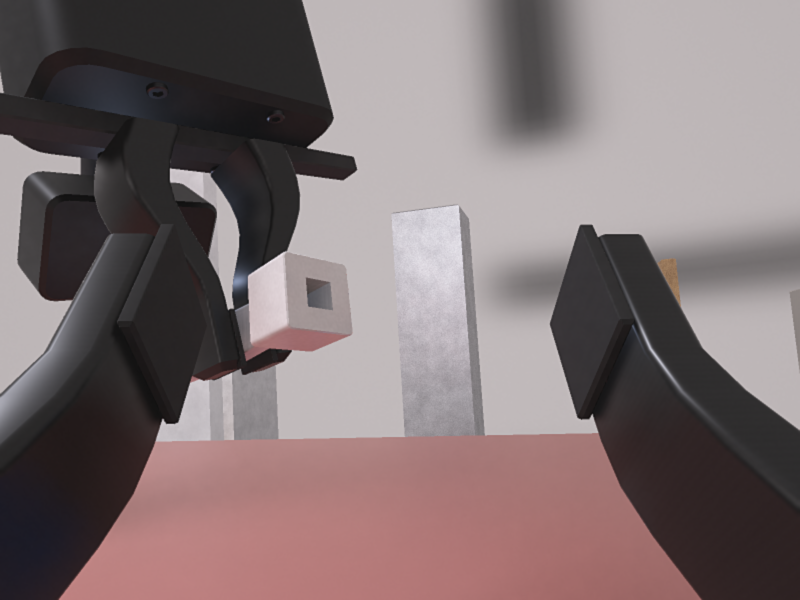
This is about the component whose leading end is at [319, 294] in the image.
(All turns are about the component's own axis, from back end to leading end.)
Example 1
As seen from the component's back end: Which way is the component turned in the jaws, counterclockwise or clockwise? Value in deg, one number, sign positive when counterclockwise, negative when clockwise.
11

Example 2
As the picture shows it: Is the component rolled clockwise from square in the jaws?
yes

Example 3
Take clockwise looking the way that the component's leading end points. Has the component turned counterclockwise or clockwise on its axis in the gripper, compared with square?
counterclockwise
